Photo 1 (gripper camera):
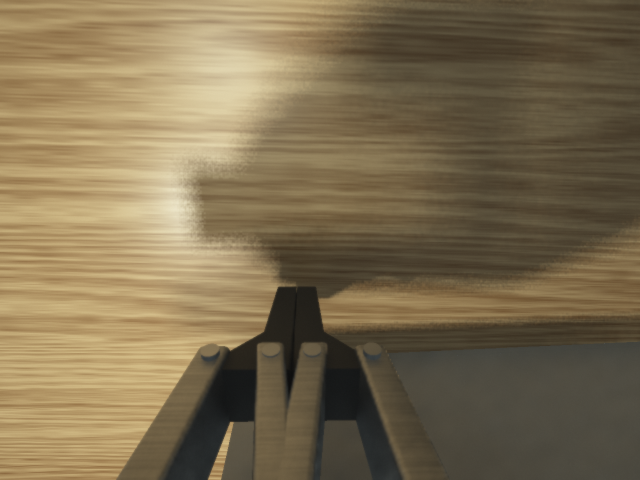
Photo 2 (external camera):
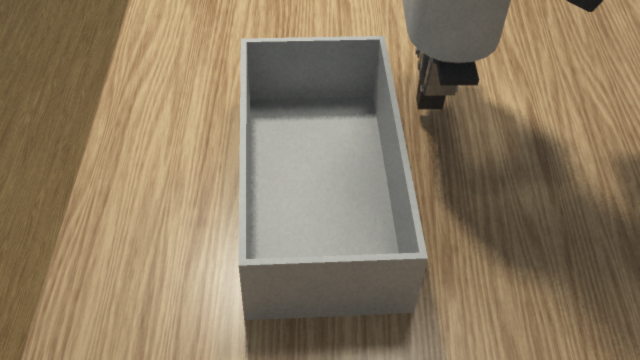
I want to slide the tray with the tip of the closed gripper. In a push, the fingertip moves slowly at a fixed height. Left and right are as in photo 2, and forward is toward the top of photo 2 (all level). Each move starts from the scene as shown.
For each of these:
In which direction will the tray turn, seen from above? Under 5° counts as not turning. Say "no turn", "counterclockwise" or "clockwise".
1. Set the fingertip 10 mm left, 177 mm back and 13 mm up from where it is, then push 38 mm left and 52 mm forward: clockwise
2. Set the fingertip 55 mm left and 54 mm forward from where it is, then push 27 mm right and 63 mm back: clockwise
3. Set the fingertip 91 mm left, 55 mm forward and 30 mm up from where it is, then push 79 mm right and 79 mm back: clockwise
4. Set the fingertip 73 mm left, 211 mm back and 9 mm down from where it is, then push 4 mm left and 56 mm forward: no turn
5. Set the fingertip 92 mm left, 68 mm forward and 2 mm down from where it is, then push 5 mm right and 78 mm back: no turn
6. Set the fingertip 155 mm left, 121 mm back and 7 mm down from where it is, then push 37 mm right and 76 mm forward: clockwise
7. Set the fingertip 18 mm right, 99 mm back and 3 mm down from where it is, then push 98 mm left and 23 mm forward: no turn
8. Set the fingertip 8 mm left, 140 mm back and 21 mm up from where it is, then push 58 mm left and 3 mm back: clockwise
